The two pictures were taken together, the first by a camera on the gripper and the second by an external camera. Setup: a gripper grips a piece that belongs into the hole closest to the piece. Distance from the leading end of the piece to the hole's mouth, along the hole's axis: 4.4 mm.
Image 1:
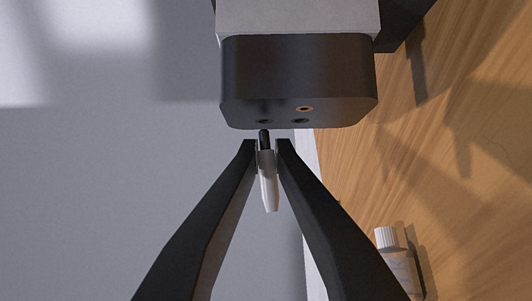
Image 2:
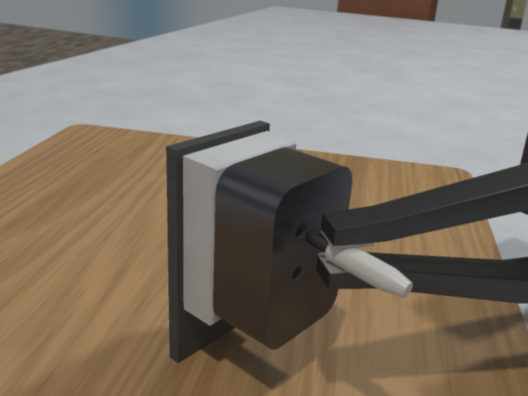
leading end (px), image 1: (263, 130)
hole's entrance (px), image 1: (264, 121)
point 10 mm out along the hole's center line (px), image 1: (264, 140)
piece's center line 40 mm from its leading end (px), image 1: (272, 208)
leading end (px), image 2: (308, 234)
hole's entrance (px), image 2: (301, 231)
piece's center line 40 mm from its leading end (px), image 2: (404, 288)
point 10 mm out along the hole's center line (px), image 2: (322, 240)
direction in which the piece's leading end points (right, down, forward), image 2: [-0.73, -0.40, 0.56]
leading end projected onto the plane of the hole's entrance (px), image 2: (299, 230)
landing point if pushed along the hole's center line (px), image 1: (263, 121)
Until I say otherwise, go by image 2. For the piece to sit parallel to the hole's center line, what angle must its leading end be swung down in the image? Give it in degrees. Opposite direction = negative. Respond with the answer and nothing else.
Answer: +5
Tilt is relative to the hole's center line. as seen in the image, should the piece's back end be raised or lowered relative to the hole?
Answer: it should be raised.
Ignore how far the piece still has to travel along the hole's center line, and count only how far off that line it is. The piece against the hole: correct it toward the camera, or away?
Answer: away
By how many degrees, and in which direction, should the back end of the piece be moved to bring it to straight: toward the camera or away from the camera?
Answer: 2°, toward the camera
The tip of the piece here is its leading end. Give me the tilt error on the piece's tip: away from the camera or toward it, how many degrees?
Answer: Toward the camera, 2°
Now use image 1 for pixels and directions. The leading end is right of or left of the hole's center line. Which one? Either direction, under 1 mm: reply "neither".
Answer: neither
